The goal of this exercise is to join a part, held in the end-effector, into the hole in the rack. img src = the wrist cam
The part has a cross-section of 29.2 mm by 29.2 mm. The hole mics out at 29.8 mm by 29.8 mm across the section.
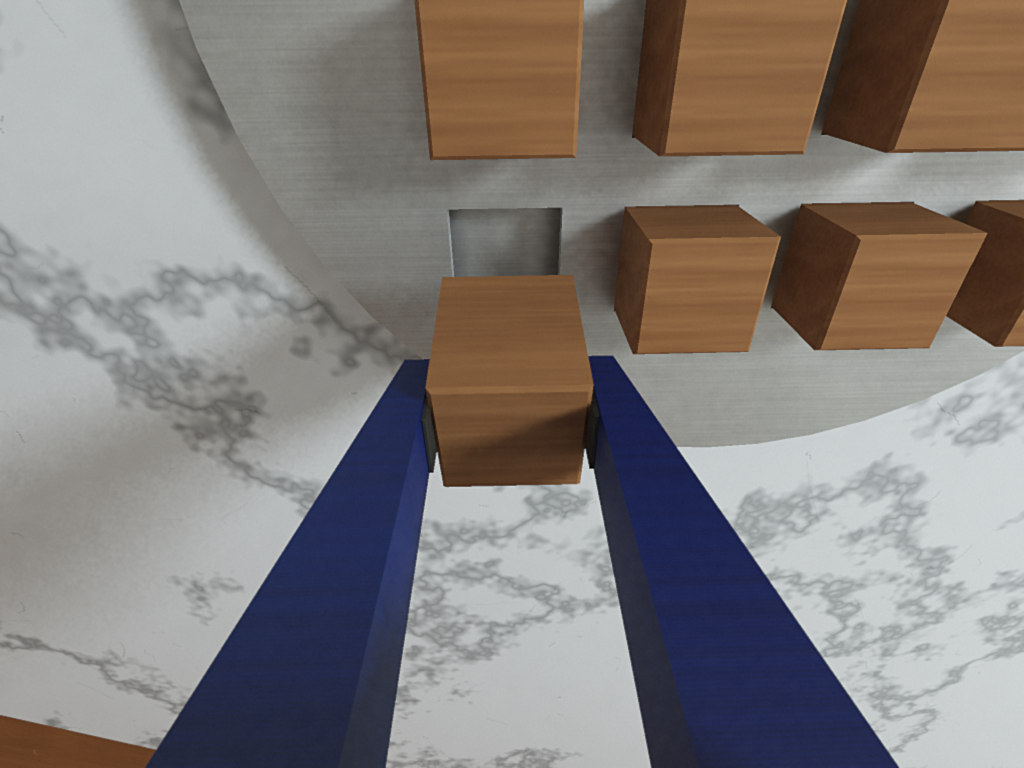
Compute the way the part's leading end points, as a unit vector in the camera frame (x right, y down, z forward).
[-0.02, -0.70, 0.72]

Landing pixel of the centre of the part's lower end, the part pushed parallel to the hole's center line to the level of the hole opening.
(507, 287)

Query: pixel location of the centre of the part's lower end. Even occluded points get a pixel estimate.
(508, 326)

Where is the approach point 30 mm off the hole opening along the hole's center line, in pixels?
(506, 312)

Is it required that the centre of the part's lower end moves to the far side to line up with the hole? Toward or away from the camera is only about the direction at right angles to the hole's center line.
no

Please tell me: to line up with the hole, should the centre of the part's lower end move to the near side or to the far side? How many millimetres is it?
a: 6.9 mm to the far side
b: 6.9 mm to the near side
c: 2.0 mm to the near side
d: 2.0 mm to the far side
b

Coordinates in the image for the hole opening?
(505, 264)

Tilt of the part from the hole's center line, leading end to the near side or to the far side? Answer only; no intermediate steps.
near side

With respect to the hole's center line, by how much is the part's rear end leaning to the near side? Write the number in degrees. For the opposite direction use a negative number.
-10

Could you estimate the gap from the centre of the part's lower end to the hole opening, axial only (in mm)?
23.3 mm
